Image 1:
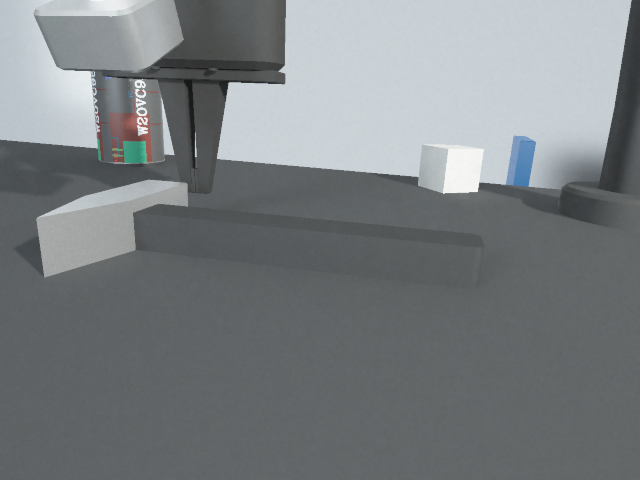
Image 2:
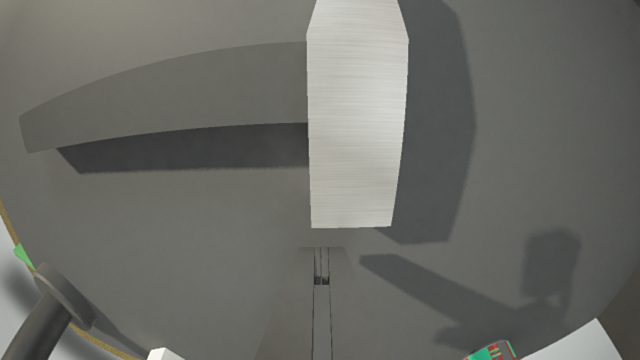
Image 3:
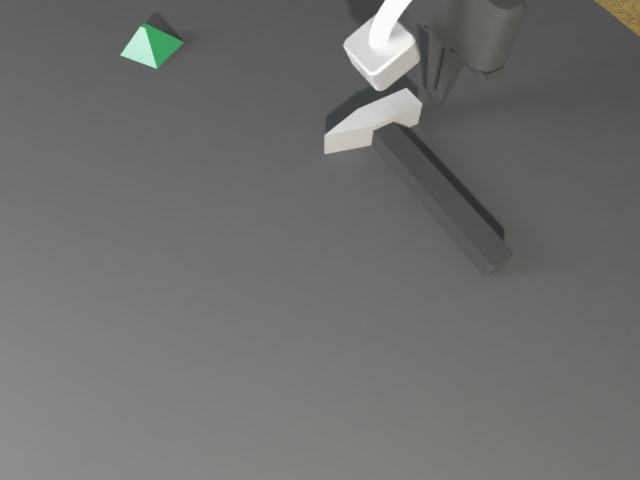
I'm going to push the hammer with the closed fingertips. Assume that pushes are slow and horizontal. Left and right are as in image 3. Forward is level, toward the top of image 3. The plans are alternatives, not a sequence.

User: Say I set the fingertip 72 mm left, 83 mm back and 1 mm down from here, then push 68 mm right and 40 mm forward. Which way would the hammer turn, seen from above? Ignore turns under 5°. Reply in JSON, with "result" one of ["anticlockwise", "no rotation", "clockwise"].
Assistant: {"result": "anticlockwise"}

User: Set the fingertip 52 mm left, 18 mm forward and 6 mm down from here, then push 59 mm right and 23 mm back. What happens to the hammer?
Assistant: It slides, and turns clockwise by about 25° (seen from above).

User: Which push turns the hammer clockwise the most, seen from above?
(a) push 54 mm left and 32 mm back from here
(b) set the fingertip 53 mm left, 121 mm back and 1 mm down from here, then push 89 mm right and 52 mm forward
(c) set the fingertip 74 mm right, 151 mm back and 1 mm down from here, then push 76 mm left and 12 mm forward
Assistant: (c)

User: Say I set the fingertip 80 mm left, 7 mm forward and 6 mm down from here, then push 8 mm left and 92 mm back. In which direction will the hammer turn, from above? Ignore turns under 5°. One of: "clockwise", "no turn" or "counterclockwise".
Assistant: counterclockwise

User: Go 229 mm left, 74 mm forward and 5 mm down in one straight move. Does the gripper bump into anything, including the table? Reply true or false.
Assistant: true

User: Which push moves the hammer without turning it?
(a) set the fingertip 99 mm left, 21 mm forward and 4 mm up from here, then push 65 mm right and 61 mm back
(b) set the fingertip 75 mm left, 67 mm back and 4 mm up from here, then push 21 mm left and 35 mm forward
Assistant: (a)
